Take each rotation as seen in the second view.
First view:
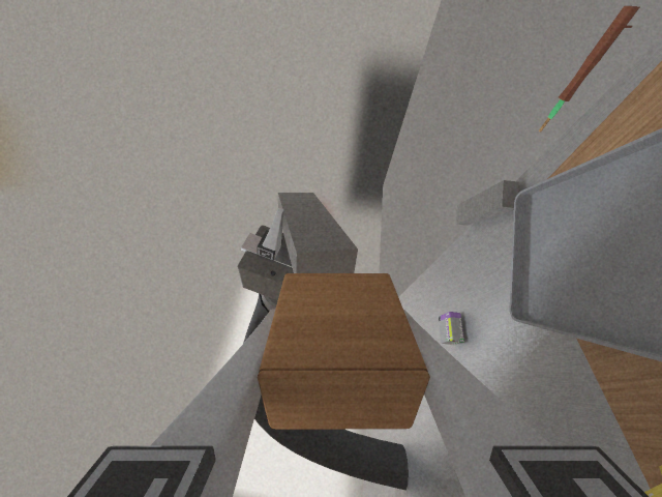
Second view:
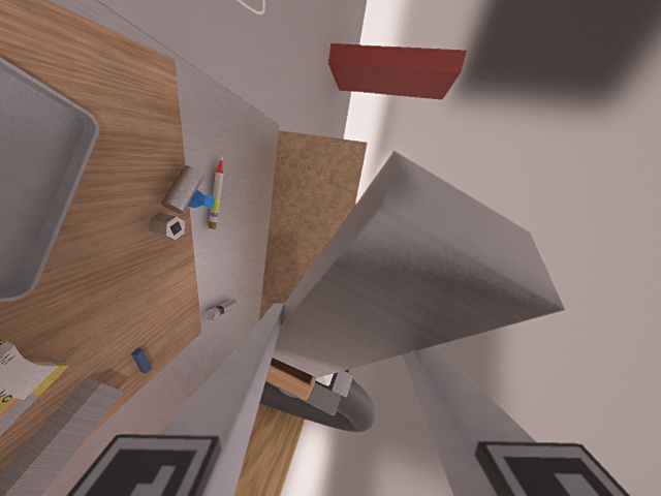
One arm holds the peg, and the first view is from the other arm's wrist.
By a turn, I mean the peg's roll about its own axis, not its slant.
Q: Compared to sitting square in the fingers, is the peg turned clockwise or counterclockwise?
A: Clockwise

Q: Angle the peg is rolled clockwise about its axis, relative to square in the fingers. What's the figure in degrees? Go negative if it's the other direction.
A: 17.0

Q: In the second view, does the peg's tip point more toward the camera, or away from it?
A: Away
